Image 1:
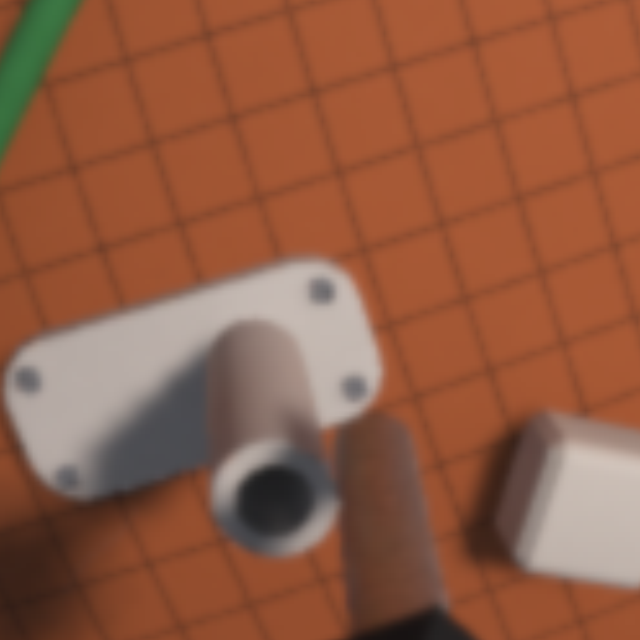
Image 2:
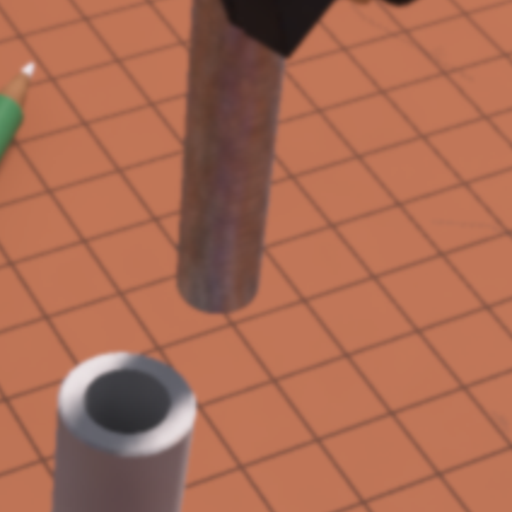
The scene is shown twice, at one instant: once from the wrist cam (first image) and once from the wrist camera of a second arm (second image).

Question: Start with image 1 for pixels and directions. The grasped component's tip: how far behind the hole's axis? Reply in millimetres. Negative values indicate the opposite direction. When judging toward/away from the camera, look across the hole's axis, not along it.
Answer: -8.2

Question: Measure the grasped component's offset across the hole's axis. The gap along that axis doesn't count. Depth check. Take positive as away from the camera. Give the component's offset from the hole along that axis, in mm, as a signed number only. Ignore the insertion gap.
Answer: -8.2

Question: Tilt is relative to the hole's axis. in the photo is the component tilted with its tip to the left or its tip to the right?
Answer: right

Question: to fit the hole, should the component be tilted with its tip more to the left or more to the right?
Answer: left

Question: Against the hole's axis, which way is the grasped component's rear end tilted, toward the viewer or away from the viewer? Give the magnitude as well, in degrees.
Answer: Away, 4 degrees

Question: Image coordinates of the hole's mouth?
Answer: (274, 501)

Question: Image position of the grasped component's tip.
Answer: (373, 448)

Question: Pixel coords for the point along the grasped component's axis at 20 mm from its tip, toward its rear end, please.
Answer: (386, 535)

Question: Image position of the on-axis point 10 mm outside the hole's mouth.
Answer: (279, 536)

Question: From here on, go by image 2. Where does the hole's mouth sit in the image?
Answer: (127, 401)

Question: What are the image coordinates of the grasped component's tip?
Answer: (217, 281)

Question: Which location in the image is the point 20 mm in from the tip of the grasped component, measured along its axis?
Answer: (227, 163)

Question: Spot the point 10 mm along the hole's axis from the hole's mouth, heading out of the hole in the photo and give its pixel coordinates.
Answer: (133, 342)

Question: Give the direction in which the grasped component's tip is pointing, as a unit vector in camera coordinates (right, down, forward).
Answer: [0.03, 0.53, 0.85]

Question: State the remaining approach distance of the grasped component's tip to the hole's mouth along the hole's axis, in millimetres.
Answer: 8.2 mm

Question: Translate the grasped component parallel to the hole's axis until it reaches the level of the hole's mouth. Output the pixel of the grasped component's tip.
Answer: (210, 330)

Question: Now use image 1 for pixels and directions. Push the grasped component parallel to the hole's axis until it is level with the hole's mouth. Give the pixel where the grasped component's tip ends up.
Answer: (364, 422)
